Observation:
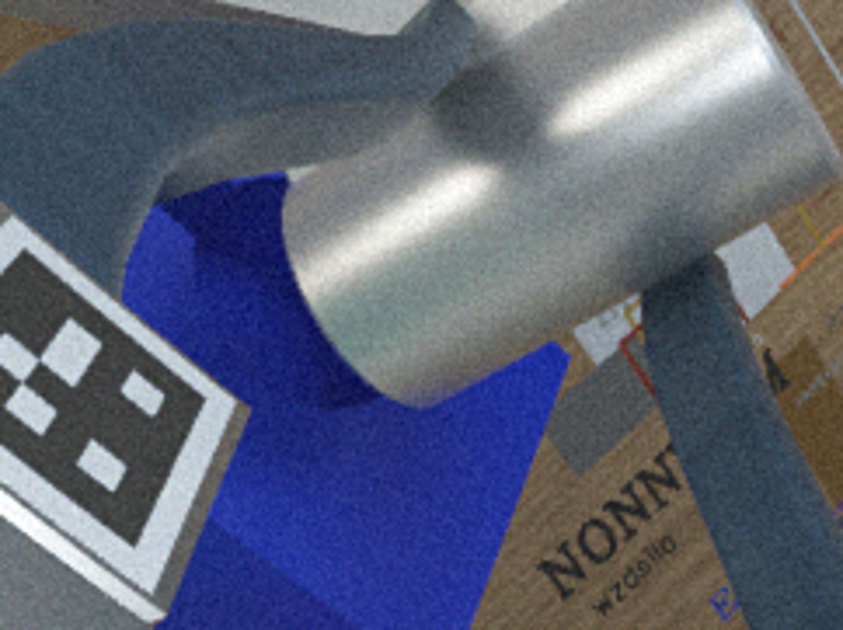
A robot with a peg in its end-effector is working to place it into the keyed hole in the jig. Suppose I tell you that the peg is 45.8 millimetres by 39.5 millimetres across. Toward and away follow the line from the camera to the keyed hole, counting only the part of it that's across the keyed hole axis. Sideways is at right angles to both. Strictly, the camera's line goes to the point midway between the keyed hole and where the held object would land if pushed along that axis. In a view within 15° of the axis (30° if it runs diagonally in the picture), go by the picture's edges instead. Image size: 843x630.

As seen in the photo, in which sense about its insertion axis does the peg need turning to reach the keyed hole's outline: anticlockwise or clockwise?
anticlockwise
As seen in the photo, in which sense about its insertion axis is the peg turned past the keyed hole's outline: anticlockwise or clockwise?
clockwise
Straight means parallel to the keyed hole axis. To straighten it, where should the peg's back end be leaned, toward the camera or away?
It should be leaned toward the camera.
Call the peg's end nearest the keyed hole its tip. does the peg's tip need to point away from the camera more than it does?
yes
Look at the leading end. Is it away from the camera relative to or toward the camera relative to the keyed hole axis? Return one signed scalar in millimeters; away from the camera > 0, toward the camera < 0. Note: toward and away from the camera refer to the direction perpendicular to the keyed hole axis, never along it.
-13.1
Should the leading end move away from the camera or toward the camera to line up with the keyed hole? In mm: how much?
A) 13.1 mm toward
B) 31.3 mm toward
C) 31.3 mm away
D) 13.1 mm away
D
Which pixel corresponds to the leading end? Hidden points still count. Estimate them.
[365, 292]
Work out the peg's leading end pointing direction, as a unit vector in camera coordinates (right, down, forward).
[-0.81, 0.46, 0.35]
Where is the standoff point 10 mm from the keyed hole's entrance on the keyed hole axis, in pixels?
[339, 263]
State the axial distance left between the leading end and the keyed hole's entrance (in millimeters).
24.0
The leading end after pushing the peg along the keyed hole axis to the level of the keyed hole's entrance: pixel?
[283, 354]
